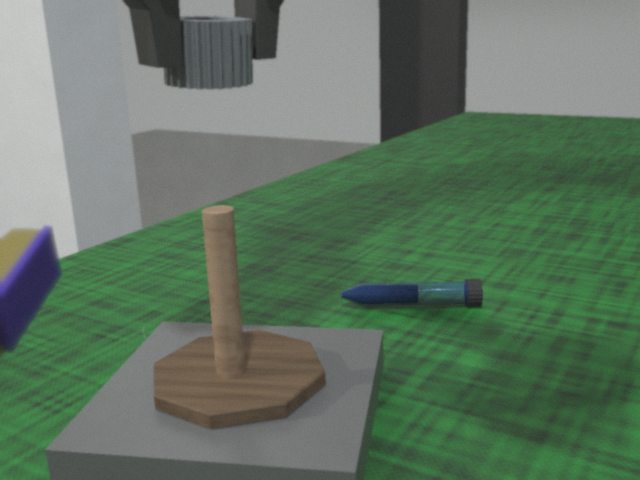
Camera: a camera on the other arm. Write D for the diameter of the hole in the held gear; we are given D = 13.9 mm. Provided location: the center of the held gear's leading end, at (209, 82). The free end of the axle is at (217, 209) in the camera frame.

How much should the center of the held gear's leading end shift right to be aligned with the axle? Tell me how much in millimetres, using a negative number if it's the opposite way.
-1
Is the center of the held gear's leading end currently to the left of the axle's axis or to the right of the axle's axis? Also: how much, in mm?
Right, 1 mm
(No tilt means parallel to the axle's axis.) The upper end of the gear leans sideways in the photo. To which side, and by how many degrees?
Right, 2°
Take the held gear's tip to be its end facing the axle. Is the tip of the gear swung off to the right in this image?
No.
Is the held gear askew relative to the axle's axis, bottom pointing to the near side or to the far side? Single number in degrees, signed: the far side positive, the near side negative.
4
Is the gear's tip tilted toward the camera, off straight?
No.
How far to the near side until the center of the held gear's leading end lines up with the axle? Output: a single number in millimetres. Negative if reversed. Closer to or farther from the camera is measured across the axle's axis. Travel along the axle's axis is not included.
9
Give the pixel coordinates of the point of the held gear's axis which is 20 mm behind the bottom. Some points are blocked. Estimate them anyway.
(206, 20)
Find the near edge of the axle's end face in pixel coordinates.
(218, 213)
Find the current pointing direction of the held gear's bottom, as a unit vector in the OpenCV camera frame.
[-0.02, 0.94, 0.35]
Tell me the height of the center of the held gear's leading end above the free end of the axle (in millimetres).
41 mm
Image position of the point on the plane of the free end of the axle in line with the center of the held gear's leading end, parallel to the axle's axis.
(218, 203)
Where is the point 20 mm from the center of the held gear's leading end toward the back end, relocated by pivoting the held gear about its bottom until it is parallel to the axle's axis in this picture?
(204, 20)
